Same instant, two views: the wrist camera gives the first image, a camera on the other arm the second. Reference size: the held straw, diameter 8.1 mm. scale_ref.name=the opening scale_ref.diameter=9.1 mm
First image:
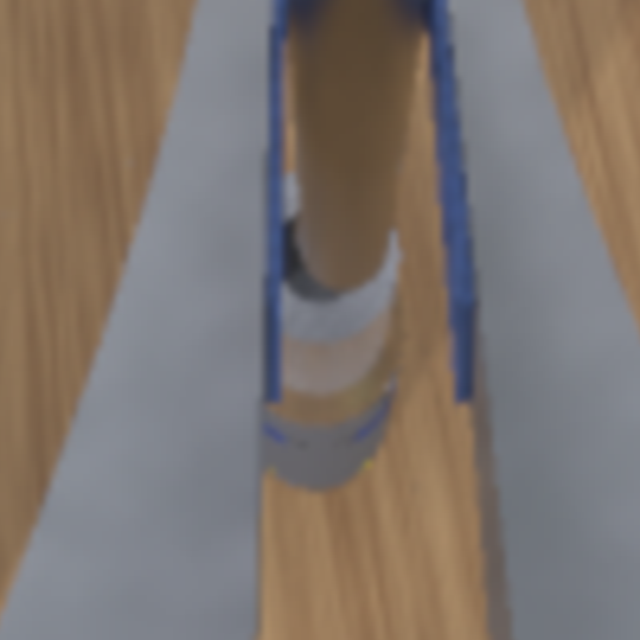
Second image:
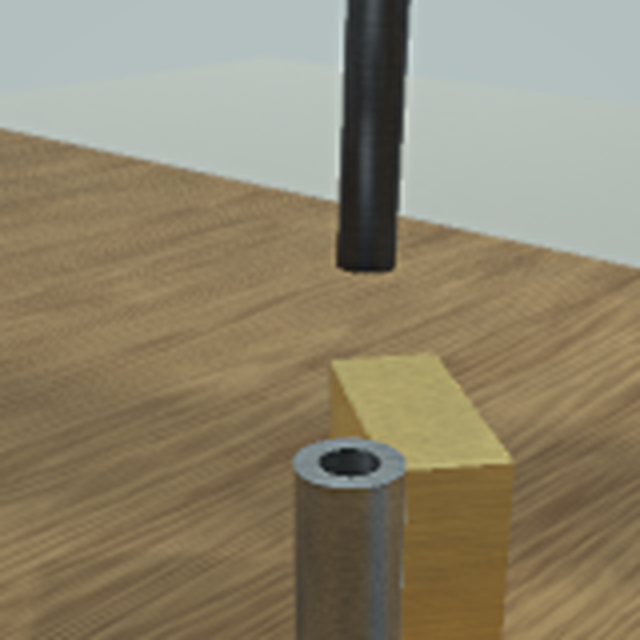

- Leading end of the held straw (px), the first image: [344, 239]
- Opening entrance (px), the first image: [319, 253]
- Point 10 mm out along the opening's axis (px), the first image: [320, 231]
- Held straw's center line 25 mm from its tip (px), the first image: [347, 184]
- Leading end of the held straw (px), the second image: [365, 265]
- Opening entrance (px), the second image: [349, 462]
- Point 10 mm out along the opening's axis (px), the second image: [350, 397]
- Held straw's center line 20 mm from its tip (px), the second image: [372, 115]
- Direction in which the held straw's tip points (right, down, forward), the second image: [-0.03, 0.92, 0.38]
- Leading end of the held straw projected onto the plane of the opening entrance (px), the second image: [362, 449]
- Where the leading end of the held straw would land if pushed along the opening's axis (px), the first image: [340, 298]

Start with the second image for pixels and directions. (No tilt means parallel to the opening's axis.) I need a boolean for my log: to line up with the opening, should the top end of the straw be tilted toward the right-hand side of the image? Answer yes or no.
no

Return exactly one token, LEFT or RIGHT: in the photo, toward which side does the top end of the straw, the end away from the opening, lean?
RIGHT

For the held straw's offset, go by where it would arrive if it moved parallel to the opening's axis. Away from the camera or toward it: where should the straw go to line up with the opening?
Toward it

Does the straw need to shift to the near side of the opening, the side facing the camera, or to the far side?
near

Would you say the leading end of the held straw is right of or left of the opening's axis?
Right

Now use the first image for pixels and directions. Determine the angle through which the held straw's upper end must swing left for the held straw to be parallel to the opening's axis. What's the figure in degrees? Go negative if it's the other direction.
-0.3
